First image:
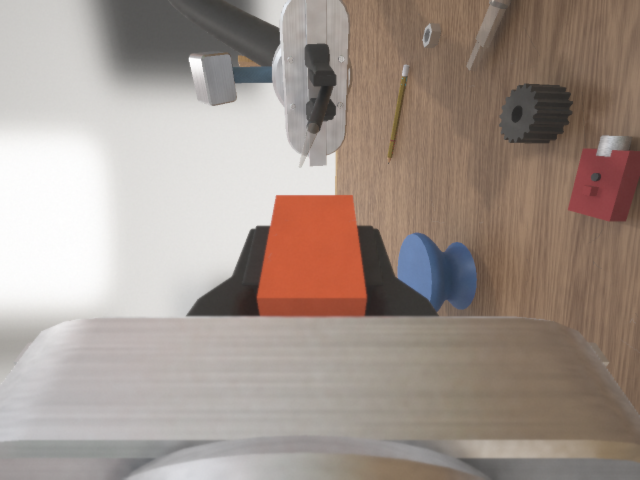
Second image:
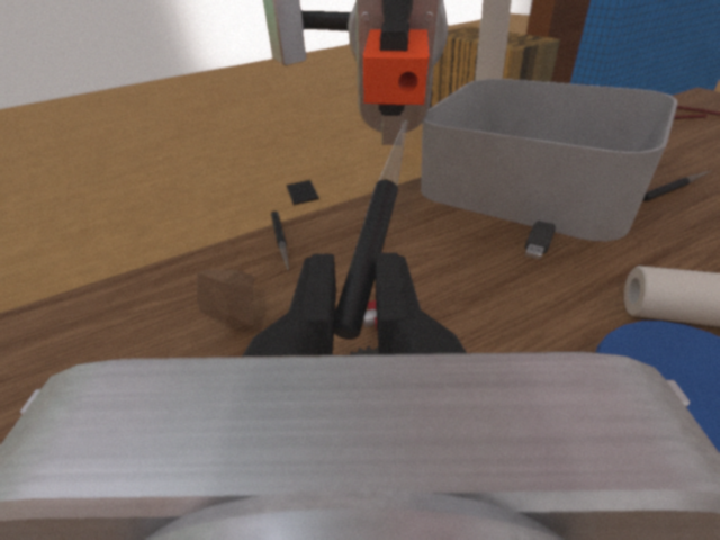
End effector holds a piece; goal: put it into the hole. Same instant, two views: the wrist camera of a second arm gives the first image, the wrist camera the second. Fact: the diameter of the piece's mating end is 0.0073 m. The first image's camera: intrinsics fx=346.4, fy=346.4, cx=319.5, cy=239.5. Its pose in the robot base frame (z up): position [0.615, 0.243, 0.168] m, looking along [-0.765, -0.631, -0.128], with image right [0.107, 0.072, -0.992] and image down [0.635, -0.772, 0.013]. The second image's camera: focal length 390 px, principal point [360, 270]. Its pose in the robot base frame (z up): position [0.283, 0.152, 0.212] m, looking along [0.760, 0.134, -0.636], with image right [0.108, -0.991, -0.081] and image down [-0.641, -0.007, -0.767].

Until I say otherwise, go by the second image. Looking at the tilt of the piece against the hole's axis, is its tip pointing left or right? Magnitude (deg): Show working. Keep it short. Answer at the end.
Tip at [406, 121]
50 mm back along its center line: [381, 207]
If it were straight, that would be at [403, 190]
The difference has a component of 22.3 px left
At about 2.95 px/mm, that's 22.3 / 2.95 = 7.6 mm
Its tail end leans asin(7.6 / 50) = 9° that way, so its tip points right
Final answer: 9° right
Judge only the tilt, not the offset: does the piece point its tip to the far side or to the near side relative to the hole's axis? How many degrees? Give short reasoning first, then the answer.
If it were straight, the piece would be seen about 25° from end-on
It's seen about 35° from end-on
Its tail end leans 35 - 25 = 10° to the far side, so its tip points to the near side
Final answer: 10° to the near side
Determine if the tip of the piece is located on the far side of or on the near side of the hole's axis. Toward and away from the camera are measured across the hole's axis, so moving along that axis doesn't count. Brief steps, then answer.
The second image: tip at [406, 121], hole at [408, 81]
The first image: tip at [300, 167], hole at [315, 248]
Let g be the gap along the axis, d the offset away from the second image's camera, and s the offset to the right in the second image
s ≈ -0.3 mm
In the second image it looks 14.8 mm out along the axis: 0.35 g + 0.94 d = 14.8
In the first image it looks 43.1 mm out along the axis: 0.65 g - 0.01 d - 0.76 s = 43.1
Solving: g = 65.8 mm, d = -8.8 mm
Final answer: Near side
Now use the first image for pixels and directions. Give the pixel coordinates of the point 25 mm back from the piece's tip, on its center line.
[308, 141]
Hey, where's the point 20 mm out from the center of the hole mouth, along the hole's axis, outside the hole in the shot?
[315, 218]
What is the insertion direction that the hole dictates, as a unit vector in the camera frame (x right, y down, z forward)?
[0.00, 0.63, -0.77]
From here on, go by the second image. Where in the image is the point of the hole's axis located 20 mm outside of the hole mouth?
[407, 96]
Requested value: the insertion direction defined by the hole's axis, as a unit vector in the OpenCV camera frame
[0.10, -0.72, 0.69]
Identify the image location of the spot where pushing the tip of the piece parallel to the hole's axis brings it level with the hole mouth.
[408, 64]
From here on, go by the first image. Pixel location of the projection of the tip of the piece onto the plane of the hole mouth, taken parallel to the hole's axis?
[292, 247]
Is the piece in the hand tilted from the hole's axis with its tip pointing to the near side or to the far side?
Far side
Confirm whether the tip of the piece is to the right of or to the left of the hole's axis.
Left
